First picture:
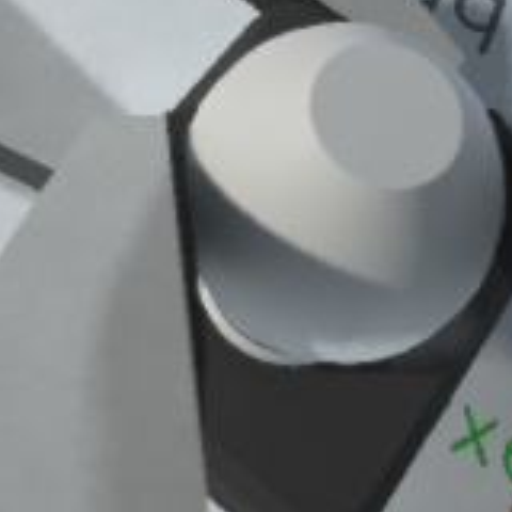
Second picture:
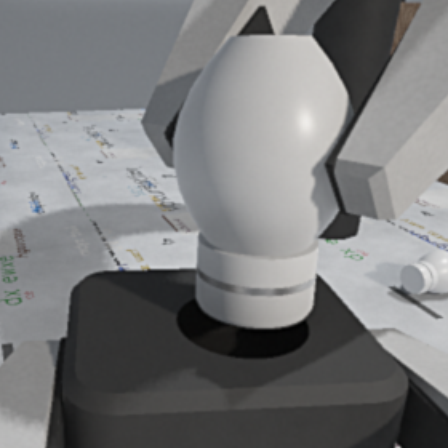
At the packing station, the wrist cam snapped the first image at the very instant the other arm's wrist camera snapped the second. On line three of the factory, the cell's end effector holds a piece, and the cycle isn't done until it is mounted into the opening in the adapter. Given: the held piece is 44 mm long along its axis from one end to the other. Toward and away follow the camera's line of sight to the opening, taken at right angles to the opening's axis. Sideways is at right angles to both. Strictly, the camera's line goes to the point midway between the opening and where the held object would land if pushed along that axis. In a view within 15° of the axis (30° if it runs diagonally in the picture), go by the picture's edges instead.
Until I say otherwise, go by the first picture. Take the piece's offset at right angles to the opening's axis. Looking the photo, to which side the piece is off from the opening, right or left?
Right
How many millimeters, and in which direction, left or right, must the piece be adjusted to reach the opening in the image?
2.0 mm, left
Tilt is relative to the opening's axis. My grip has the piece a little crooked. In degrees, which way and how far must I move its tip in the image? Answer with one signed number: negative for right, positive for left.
-3°
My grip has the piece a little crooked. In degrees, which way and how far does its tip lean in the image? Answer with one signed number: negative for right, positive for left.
3°
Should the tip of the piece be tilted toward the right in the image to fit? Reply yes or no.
yes
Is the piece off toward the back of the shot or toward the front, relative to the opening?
Toward the front
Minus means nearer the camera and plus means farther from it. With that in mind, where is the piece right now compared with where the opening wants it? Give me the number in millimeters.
-3.1 mm
